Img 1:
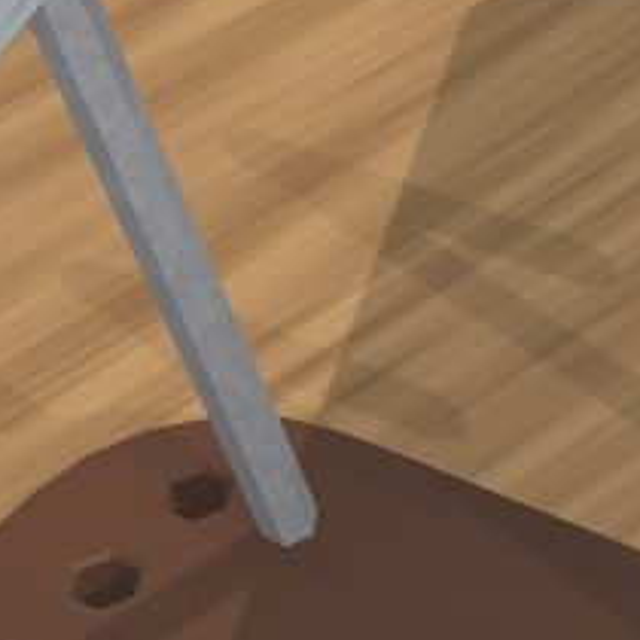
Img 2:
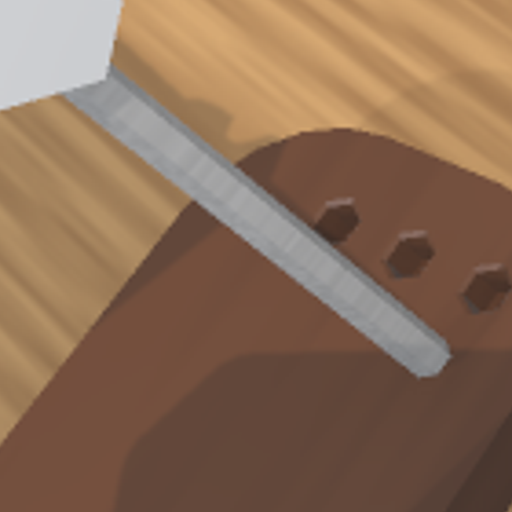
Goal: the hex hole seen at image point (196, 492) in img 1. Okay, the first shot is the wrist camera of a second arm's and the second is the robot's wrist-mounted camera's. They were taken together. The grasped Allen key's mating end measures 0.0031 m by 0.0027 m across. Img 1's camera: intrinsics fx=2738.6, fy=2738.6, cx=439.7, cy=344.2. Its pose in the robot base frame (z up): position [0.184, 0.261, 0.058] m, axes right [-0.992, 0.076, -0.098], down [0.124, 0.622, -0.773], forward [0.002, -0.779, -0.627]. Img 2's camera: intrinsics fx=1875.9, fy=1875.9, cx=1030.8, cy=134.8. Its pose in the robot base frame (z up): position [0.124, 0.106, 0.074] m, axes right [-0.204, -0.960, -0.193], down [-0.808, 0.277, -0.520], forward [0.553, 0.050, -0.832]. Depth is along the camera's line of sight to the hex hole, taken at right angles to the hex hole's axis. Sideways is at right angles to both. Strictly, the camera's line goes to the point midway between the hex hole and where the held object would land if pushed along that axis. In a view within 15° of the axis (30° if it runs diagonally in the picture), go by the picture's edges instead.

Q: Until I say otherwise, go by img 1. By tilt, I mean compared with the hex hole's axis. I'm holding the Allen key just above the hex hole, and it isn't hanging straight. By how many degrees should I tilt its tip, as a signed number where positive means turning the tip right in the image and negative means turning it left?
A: -9°
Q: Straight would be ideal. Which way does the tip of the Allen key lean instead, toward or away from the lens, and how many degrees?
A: Away from the lens, 8°
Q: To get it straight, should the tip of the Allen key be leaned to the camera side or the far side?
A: Lean it 8° to the camera side.
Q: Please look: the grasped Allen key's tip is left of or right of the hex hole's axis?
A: Right
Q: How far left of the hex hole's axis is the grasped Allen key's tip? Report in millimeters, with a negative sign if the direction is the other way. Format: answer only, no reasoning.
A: -4.5
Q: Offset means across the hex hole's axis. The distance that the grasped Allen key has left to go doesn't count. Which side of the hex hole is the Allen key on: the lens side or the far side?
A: the lens side
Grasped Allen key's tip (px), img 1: [291, 524]
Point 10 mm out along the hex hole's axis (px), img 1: [165, 344]
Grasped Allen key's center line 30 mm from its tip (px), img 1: [109, 113]
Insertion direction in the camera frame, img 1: [0.10, 0.77, 0.63]
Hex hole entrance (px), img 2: [485, 288]
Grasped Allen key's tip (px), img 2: [434, 360]
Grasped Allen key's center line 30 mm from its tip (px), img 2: [127, 111]
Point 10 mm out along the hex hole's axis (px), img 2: [420, 221]
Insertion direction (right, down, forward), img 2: [0.19, 0.52, 0.83]
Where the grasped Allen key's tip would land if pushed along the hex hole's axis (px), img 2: [436, 363]
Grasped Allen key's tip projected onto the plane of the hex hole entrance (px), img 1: [292, 530]
